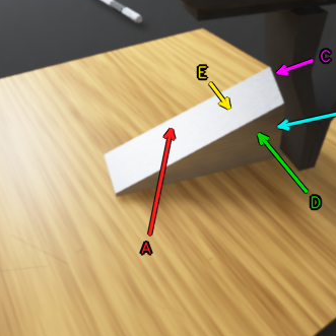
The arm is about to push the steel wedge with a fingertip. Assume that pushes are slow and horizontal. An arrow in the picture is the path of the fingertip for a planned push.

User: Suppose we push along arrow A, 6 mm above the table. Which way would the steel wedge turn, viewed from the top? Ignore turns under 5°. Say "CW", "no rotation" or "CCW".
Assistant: CW
